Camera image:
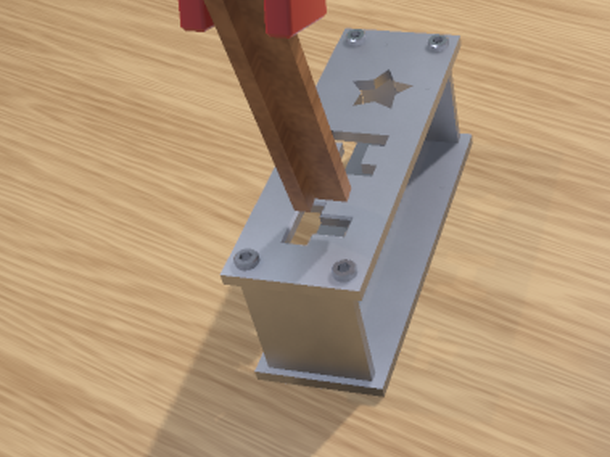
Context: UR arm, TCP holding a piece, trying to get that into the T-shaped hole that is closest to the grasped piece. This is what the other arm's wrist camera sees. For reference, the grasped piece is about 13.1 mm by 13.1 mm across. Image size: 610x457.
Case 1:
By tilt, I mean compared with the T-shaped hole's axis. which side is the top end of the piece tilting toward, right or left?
left

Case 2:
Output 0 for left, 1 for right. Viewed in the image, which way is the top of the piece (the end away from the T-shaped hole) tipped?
0

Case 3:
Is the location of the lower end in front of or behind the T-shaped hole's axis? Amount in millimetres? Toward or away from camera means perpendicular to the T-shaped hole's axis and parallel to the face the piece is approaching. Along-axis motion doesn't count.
behind, 1 mm

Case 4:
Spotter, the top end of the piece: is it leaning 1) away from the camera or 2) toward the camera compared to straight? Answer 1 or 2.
2

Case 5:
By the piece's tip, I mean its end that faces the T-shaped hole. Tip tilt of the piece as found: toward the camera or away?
As found, the tip is tilted 9.3° away from the camera.
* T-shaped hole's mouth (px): [319, 223]
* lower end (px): [326, 194]
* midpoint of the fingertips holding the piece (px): [255, 24]
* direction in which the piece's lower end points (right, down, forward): [0.13, 0.55, 0.82]
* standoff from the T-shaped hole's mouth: 9 mm
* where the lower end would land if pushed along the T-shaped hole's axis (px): [332, 219]
